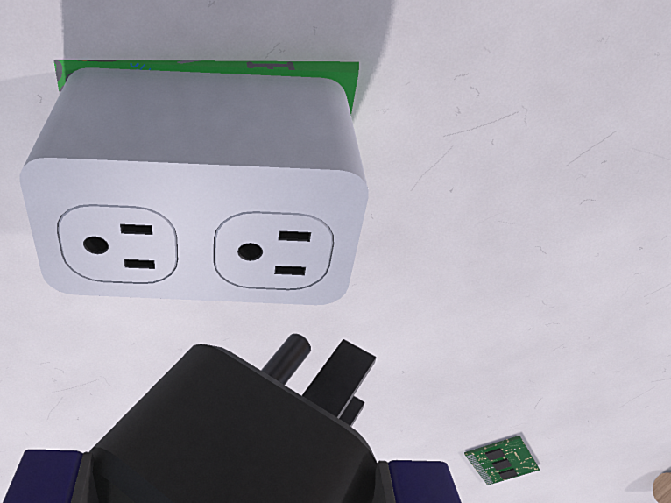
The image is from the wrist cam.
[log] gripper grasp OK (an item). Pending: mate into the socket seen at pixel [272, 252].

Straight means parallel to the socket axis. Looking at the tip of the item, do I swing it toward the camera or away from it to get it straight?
Toward
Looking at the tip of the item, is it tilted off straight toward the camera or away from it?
Away
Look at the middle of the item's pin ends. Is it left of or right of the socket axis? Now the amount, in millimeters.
right, 10.5 mm
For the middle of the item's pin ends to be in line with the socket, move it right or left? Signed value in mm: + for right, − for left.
-10.5
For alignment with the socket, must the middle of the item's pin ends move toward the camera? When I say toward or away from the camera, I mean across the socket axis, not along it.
no
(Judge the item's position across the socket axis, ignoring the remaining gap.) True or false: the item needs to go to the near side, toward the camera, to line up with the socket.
False
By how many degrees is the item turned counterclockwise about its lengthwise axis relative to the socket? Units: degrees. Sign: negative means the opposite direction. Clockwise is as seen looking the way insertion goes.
1
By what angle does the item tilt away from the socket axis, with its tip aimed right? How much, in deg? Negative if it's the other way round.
34
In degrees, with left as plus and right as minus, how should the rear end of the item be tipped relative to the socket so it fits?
-34°
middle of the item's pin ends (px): (329, 357)
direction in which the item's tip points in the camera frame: [0.59, -0.44, 0.68]
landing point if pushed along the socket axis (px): (310, 197)
